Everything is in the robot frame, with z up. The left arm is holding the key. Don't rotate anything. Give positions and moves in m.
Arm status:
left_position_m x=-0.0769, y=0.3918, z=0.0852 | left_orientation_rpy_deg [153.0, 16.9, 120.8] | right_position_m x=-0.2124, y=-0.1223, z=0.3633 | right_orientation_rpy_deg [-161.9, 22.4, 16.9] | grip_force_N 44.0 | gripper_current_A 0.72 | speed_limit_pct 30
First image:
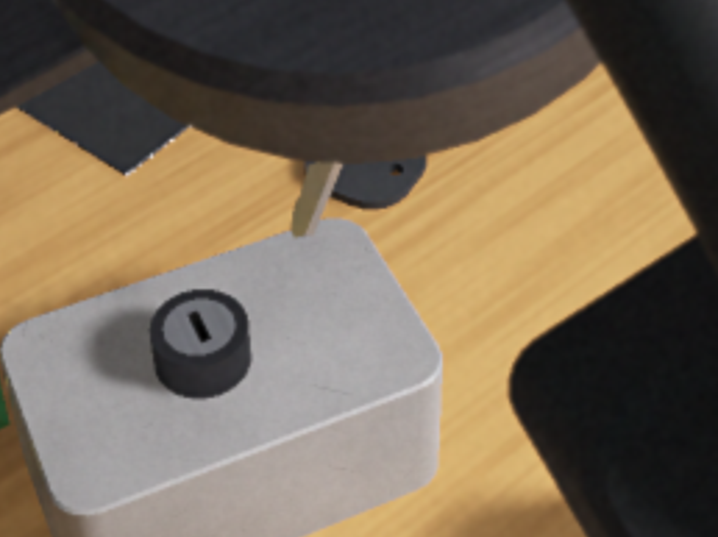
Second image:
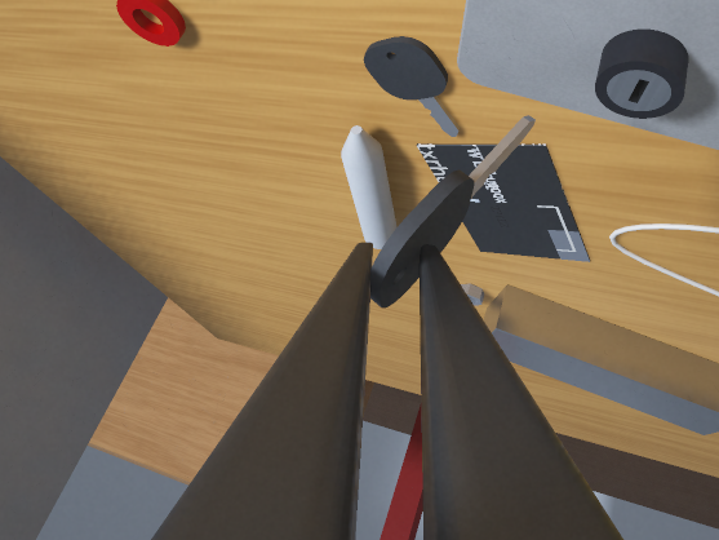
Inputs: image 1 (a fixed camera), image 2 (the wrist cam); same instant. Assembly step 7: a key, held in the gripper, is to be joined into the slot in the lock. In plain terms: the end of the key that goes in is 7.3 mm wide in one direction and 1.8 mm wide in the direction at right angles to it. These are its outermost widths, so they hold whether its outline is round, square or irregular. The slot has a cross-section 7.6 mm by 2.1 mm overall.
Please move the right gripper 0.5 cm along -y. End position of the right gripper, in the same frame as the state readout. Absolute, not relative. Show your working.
Now at x=-0.2124, y=-0.1223, z=0.3633
Move by x=0.0000, y=-0.0050, z=0.0000
x: -0.2124 + 0.0000 = -0.2124
y: -0.1223 - 0.0050 = -0.1273
z: 0.3633 + 0.0000 = 0.3633
=> x=-0.2124, y=-0.1273, z=0.3633
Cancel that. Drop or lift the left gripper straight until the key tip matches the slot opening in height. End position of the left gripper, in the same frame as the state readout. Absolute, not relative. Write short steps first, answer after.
Now at x=-0.0769, y=0.3918, z=0.0852
Move by x=0.0000, y=0.0000, z=-0.0152
x: -0.0769 + 0.0000 = -0.0769
y: 0.3918 + 0.0000 = 0.3918
z: 0.0852 - 0.0152 = 0.0700
=> x=-0.0769, y=0.3918, z=0.0700
